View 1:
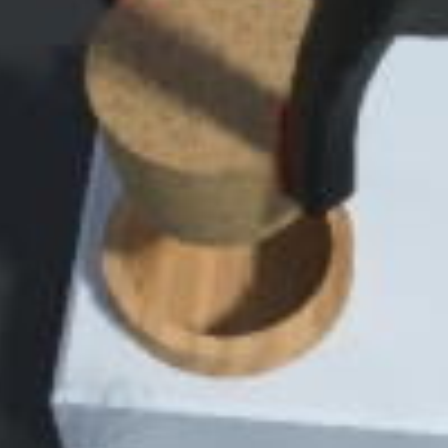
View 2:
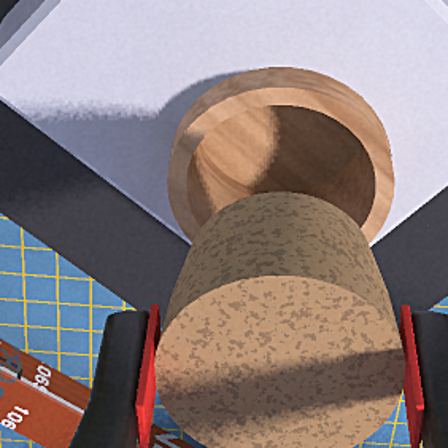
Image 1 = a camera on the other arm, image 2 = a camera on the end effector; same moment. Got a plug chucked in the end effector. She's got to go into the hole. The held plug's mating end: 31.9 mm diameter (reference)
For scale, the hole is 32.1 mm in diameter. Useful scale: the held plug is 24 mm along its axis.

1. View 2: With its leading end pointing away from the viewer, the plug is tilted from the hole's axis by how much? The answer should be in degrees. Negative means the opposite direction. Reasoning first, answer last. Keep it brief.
If it were straight, the plug would be seen about 37° from end-on
It's seen about 37° from end-on
Its back end leans 37 - 37 = 0°
Answer: 0

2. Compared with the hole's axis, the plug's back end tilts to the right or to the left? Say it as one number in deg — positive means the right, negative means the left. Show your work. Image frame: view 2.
Leading end at [280, 269]
20 mm back along its center line: [280, 358]
If it were straight, that would be at [280, 358]
The difference has a component of 0.0 px to the left
At about 7.31 px/mm, that's 0.0 / 7.31 = 0.0 mm
Its back end leans asin(0.0 / 20) = 0° that way
Answer: 0

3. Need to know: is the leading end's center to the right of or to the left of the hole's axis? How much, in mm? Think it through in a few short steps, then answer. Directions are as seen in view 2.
Leading end at [280, 269], hole at [281, 188]
Gap along the axis ≈ 22.5 mm
Pushed straight in, it lands at [281, 188]
Its miss has a component of 0.0 px to the right
Scale that way ≈ 5.92 px/mm
Offset = 0.0 / 5.92 = 0.0 mm
Answer: 0.0 mm
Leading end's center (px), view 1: [220, 162]
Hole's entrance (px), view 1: [227, 244]
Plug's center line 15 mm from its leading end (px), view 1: [216, 101]
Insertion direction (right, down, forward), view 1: [0.06, 0.52, 0.85]
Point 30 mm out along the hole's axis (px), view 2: [280, 300]
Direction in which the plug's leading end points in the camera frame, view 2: [-0.01, -0.55, 0.83]
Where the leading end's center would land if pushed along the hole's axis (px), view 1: [227, 244]

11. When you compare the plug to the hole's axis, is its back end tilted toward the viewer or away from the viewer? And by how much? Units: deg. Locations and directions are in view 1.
0°
